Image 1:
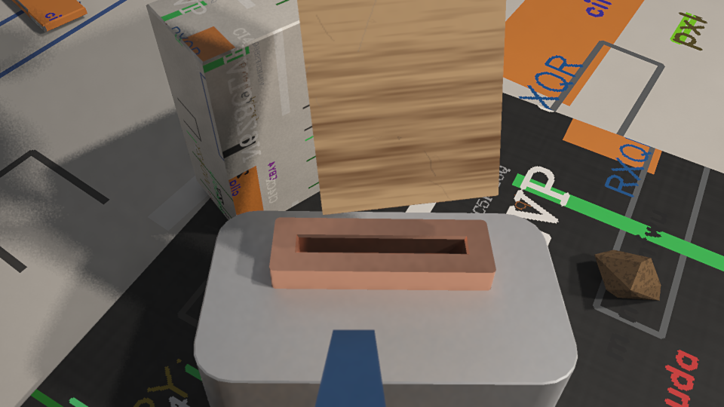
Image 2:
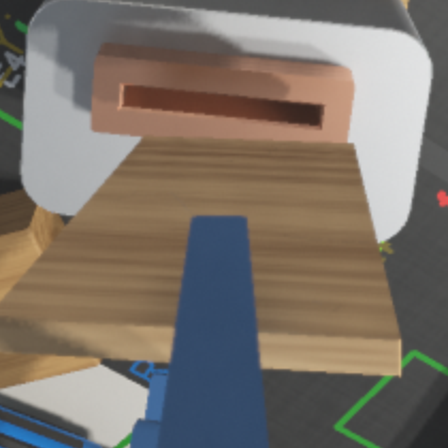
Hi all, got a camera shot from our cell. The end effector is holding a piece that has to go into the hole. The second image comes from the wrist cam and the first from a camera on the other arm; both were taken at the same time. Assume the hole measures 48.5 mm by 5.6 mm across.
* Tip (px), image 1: (409, 201)
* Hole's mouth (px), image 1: (382, 244)
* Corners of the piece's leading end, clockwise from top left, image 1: (322, 207), (493, 188), (498, 195), (322, 215)
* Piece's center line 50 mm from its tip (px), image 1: (402, 10)
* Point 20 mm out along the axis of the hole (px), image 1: (385, 194)
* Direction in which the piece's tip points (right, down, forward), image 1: [0.07, 0.87, 0.49]
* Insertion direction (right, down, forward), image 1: [-0.02, 0.71, 0.71]
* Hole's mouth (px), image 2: (221, 107)
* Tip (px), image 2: (247, 148)
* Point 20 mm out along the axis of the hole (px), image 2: (218, 148)
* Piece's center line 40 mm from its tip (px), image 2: (232, 200)
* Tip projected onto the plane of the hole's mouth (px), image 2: (248, 111)
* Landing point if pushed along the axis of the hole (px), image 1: (405, 245)
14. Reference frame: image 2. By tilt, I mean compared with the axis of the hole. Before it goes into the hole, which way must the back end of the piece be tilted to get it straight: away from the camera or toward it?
The back end must be tilted 16° away from the camera.
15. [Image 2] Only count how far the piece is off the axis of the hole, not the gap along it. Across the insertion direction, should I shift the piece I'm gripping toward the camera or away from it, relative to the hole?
I should shift it toward the camera.
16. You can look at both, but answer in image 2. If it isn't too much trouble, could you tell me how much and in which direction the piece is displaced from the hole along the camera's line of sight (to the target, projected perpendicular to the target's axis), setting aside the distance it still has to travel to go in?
1 mm away from the camera
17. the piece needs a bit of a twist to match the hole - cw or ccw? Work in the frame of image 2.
cw
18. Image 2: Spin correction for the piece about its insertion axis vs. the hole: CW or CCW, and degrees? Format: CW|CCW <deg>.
CW 6
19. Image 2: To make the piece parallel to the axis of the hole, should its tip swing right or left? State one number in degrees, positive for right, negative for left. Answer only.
-4
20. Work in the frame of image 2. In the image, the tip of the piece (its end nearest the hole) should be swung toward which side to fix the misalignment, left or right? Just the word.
left
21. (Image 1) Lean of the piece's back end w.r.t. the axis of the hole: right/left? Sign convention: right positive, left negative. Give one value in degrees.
-7
